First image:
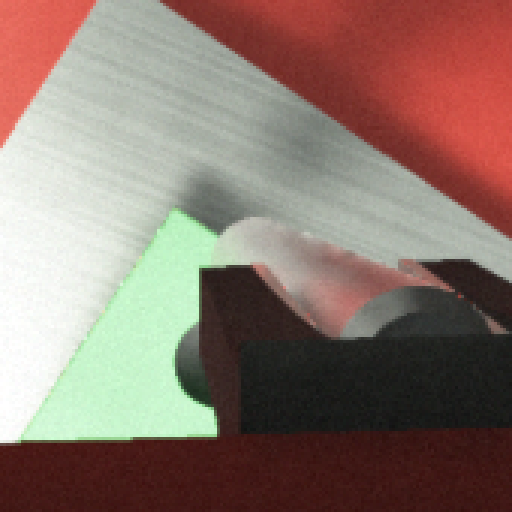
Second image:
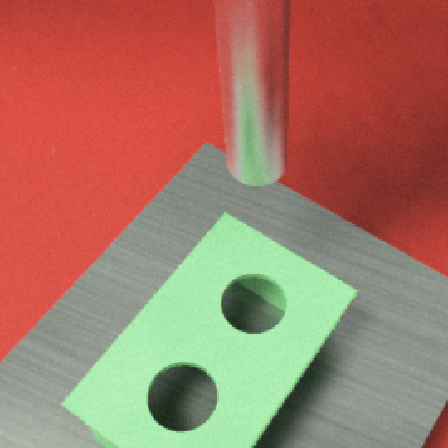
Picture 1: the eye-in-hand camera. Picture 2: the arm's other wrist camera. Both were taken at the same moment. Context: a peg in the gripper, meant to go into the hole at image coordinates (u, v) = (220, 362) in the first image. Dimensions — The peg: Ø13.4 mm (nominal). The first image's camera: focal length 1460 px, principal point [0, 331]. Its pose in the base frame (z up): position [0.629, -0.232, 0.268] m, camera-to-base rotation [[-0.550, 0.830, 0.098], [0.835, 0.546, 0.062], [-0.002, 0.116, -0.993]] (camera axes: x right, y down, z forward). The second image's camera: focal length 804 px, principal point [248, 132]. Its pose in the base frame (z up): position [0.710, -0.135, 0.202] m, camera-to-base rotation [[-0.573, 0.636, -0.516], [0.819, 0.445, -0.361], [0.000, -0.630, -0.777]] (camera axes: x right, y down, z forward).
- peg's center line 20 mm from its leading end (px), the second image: [255, 108]
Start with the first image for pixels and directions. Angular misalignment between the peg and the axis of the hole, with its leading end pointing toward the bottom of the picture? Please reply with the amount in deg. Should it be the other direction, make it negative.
-1.4
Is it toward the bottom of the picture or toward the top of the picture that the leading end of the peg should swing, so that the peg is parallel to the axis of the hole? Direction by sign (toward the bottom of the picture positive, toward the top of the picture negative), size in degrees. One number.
1.4
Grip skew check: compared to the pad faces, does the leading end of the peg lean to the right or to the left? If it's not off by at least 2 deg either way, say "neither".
neither
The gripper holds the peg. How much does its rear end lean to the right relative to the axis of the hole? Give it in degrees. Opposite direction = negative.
-1.5
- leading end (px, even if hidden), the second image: [257, 165]
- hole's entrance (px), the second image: [253, 302]
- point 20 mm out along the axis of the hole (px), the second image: [254, 259]
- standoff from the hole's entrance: 29.2 mm
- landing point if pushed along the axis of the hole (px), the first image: [224, 250]
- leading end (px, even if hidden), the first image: [254, 262]
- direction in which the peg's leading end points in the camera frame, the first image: [0.03, -0.14, 0.99]
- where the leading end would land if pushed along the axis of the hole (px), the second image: [256, 235]
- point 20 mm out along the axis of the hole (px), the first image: [240, 380]
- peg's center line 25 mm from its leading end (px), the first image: [283, 281]
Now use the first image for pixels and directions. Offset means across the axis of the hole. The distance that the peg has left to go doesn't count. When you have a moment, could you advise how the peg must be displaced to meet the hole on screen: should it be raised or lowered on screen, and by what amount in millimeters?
Lowered, 18.4 mm
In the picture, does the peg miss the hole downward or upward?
It misses upward in the picture.
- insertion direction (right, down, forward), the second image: [0.00, 0.63, 0.78]
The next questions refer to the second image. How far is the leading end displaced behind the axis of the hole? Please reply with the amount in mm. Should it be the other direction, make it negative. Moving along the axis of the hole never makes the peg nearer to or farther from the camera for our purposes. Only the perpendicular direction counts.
18.4
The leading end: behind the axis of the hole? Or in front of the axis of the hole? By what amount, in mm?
18.4 mm behind
